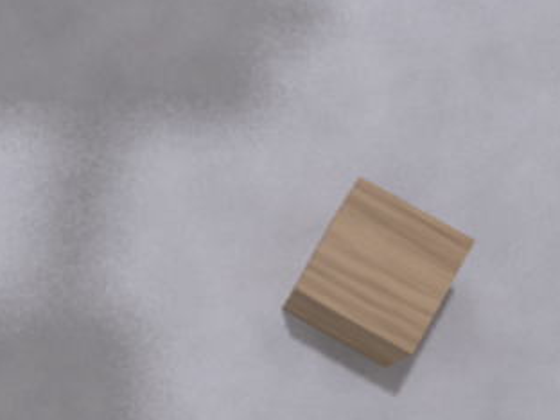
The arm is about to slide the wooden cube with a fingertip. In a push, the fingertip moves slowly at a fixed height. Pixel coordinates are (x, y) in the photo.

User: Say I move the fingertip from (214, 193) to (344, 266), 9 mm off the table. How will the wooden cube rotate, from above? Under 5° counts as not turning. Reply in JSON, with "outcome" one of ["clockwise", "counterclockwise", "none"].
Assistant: {"outcome": "none"}
